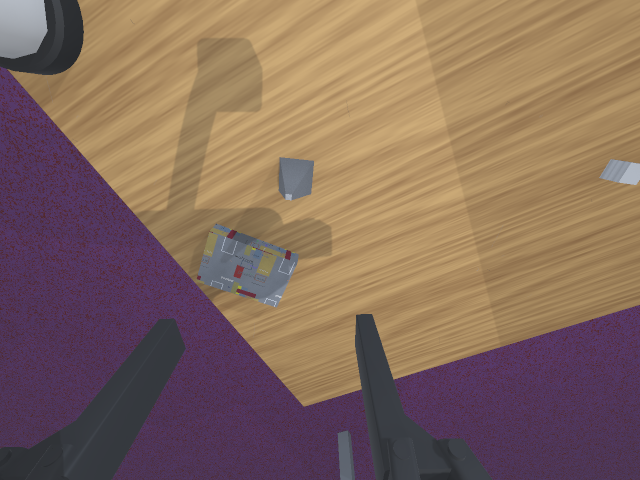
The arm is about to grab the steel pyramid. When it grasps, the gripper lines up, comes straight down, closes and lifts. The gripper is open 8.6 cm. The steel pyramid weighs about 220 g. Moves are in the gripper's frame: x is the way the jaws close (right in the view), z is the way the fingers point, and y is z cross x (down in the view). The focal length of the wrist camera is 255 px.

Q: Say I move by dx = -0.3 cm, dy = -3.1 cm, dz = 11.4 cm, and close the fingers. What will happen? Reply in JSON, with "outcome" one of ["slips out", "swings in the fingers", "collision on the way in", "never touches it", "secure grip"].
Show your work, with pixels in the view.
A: Open fingertips: (233, 201) and (336, 198)
Their height above the table: 4.4 cm
Way in: clear.
The fingers overlap it by 2.3 cm from their tips.
Width at the pads: 1.4 cm
Once gripped, the pads press on it about 10° from head-on.
Weight: about 220 g
Center of mass: (294, 181), 0.3 cm horizontally from the middle of where it's gripped
The pads can hold that.
Answer: {"outcome": "secure grip"}
